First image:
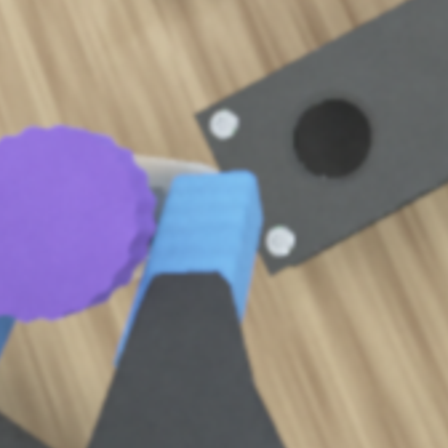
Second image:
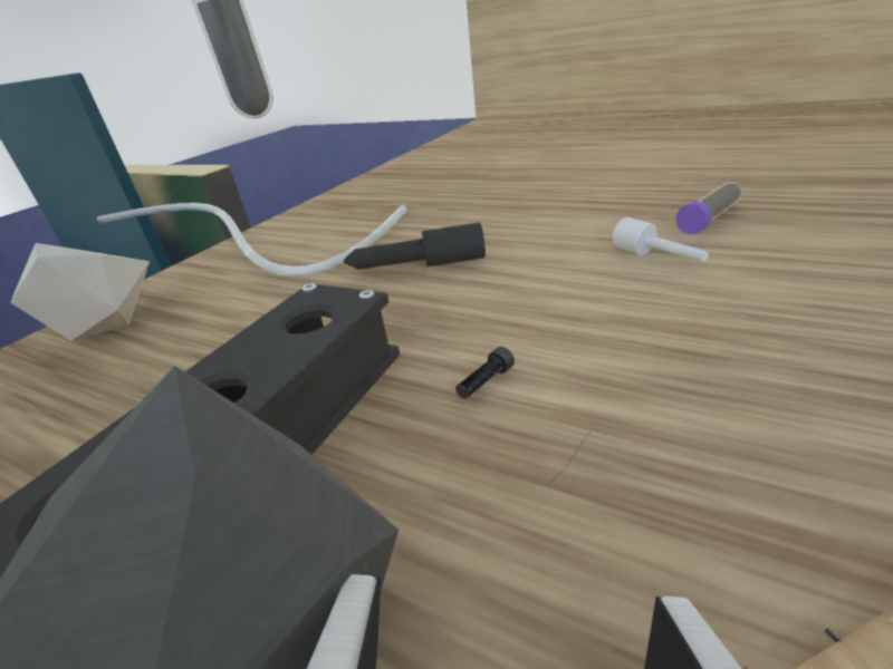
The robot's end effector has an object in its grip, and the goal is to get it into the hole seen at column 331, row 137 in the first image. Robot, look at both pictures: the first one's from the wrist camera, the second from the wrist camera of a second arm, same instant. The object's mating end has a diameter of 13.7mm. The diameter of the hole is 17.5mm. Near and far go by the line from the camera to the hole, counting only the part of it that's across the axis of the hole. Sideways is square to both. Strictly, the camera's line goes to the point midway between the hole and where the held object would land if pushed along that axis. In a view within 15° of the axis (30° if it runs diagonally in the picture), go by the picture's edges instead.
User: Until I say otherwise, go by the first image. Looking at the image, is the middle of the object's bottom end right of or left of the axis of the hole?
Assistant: left
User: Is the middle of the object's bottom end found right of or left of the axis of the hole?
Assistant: left
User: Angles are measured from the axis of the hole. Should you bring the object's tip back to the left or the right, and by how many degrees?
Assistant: The right, 3°
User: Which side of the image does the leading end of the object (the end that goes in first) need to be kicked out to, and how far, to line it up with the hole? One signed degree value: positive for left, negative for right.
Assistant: -3°
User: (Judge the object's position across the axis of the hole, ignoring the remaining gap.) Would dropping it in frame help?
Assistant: No
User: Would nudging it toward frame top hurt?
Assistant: No
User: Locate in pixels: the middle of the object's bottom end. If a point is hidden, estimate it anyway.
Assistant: (200, 212)
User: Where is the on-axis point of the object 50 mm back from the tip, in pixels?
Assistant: (70, 219)
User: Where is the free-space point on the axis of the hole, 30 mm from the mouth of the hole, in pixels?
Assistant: (305, 128)
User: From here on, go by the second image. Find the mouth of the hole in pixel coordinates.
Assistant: (307, 318)
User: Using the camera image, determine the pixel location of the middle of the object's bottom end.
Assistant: (258, 117)
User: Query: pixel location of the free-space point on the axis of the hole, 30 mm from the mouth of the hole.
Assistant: (283, 240)
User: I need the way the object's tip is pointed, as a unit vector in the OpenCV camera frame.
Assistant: [0.16, 0.82, 0.55]
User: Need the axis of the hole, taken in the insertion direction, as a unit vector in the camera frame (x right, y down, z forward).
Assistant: [0.12, 0.84, 0.53]
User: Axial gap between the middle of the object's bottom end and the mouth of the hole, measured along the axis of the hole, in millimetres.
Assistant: 65.6 mm
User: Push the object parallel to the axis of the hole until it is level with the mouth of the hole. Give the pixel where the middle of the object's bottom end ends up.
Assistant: (312, 297)
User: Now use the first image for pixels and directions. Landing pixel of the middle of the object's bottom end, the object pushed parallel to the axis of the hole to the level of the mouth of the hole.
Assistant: (291, 207)
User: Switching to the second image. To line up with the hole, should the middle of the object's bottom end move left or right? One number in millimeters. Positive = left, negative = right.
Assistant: 4.0
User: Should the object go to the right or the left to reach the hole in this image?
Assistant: The left
